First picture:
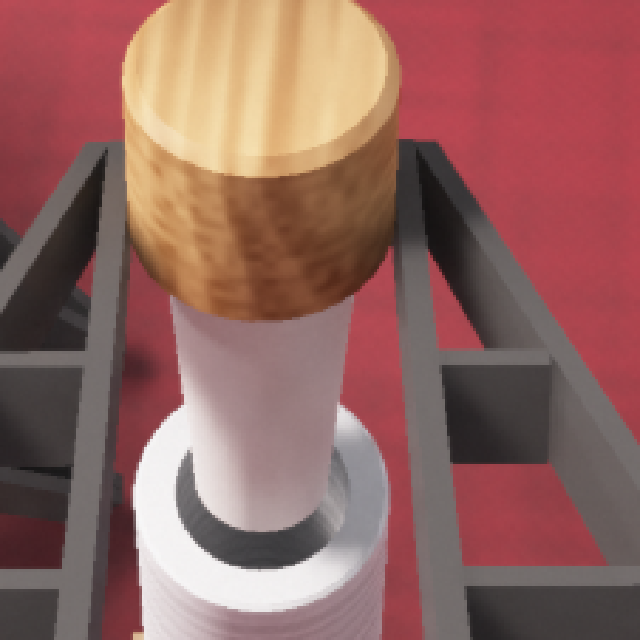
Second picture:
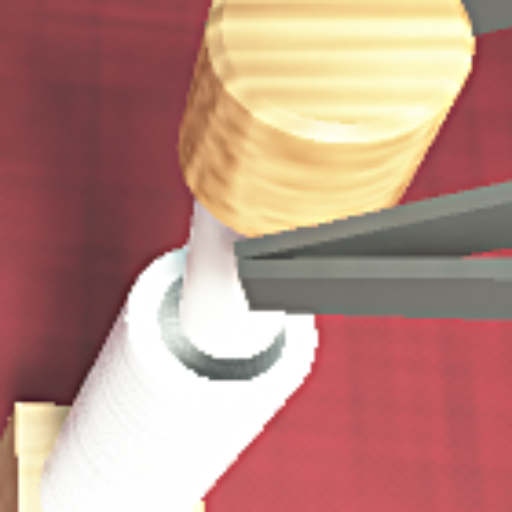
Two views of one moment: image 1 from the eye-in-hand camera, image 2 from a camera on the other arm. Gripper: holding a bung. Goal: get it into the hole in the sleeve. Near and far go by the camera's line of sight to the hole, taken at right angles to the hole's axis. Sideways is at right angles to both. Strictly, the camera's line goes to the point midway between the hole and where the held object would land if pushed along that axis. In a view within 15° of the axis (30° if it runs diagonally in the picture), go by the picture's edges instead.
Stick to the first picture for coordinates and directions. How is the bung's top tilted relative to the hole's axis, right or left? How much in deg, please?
0°
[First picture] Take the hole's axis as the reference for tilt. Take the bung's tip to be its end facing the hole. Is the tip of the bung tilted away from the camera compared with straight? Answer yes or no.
no
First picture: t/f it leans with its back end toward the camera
false
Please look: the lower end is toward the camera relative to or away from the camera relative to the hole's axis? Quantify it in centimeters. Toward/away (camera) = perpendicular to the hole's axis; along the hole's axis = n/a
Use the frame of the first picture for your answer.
0.0 cm
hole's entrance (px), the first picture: [262, 489]
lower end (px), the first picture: [262, 475]
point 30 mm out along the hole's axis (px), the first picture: [261, 285]
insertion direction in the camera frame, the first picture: [-0.01, 0.69, 0.72]
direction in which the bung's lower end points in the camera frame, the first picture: [-0.01, 0.78, 0.63]
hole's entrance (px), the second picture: [222, 324]
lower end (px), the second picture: [229, 313]
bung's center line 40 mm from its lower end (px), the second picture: [318, 84]
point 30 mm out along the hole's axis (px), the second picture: [325, 169]
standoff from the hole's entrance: 0.2 cm
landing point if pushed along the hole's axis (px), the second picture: [222, 324]
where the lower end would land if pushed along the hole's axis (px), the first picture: [262, 490]
